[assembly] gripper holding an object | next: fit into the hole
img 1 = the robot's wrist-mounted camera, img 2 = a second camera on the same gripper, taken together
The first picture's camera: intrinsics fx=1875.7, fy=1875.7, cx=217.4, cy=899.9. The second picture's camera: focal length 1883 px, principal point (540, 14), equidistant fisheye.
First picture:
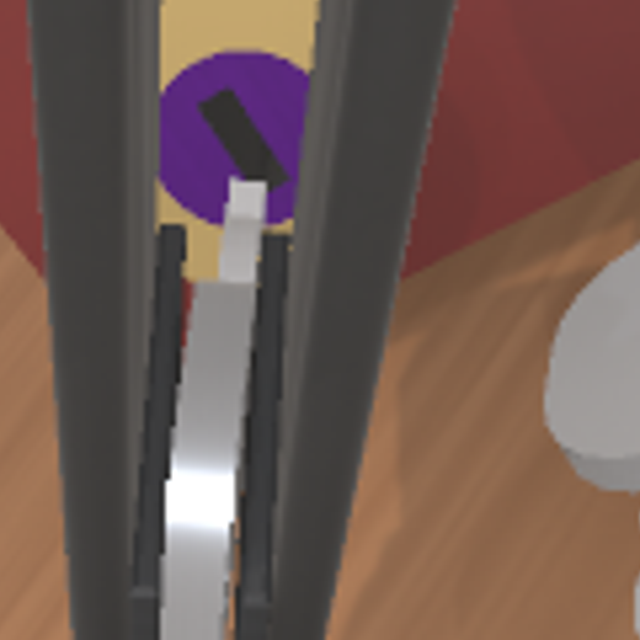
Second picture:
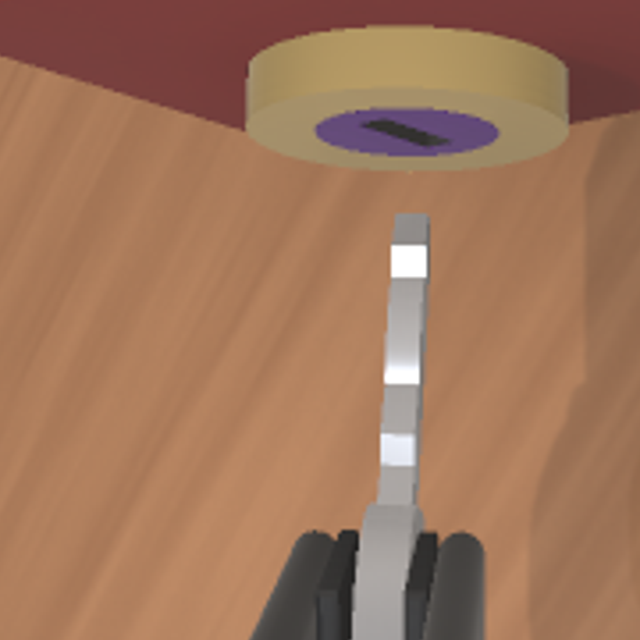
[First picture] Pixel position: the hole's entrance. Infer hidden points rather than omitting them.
(244, 143)

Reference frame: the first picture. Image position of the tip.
(247, 202)

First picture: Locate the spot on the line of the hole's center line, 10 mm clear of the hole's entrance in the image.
(239, 221)

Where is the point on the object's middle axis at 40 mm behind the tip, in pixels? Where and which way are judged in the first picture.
(198, 571)

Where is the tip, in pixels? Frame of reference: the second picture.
(413, 217)

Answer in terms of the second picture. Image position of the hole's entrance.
(407, 132)

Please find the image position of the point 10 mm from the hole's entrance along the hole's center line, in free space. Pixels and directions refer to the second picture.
(405, 261)

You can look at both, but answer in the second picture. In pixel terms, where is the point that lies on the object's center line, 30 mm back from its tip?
(391, 613)

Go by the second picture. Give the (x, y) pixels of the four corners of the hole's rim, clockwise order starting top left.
(355, 123), (385, 117), (456, 141), (427, 147)

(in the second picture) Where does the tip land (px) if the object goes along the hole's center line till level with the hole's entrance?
(414, 135)

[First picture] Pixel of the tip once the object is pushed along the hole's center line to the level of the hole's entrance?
(250, 152)

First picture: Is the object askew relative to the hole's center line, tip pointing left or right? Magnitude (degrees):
right, 2°

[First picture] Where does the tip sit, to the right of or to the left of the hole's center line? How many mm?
right, 1 mm

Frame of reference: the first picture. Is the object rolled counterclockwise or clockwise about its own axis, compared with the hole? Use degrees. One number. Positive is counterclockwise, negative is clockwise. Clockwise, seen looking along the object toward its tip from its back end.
-36

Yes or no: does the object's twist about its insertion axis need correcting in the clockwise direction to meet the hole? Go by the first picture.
No

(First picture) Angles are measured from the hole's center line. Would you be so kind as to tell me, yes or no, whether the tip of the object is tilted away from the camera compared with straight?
Yes

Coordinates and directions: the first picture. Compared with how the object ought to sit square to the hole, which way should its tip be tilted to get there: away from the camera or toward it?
Toward it
